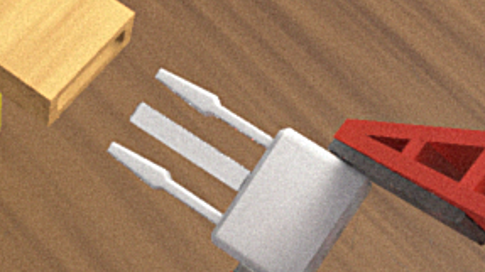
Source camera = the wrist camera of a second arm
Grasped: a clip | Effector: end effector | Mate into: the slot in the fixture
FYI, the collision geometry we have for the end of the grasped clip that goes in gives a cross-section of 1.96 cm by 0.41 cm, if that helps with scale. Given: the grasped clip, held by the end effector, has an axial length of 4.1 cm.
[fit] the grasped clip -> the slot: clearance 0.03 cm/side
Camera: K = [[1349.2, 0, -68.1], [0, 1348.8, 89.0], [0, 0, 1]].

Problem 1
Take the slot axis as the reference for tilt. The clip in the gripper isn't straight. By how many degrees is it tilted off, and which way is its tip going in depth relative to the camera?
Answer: 3°, tip away from the camera
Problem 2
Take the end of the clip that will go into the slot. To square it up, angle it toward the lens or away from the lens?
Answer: Toward the lens
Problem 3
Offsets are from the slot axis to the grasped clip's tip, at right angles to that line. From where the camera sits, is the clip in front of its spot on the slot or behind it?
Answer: in front
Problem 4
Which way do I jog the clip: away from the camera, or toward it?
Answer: away
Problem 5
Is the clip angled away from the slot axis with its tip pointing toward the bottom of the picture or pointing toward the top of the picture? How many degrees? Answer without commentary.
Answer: 2 deg down
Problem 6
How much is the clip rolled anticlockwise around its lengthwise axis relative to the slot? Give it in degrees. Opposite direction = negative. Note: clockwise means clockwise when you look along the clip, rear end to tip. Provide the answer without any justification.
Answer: 31
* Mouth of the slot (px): (91, 69)
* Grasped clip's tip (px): (136, 111)
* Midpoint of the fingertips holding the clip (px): (295, 214)
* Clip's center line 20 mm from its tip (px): (230, 172)
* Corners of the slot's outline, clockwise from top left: (126, 27), (123, 42), (56, 112), (58, 98)
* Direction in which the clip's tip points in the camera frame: [-0.75, -0.52, 0.41]
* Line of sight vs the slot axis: 74 deg
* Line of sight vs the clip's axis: 74 deg
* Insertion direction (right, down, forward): [-0.75, -0.55, 0.36]
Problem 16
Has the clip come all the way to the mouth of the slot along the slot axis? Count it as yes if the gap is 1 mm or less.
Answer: No
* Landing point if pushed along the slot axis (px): (83, 74)
